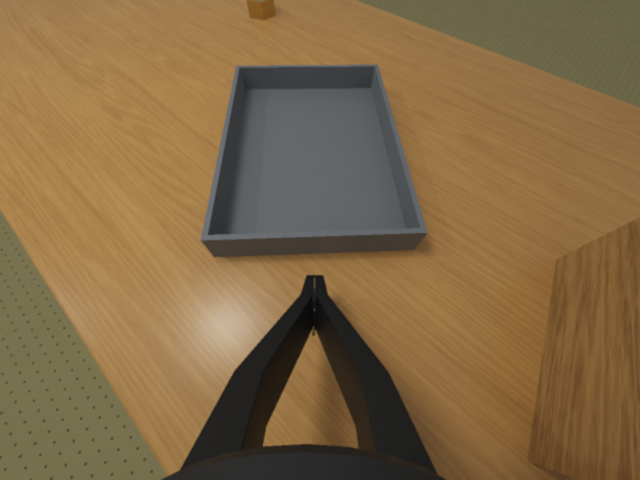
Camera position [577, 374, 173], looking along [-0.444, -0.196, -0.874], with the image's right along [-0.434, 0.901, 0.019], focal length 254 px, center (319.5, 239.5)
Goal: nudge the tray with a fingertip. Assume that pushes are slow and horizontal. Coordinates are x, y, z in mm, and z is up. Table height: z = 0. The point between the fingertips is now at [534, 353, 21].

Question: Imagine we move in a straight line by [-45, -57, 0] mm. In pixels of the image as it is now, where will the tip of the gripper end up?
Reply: [272, 203]

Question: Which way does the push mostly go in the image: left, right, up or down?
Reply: up

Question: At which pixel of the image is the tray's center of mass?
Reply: [311, 148]

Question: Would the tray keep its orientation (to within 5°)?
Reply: No
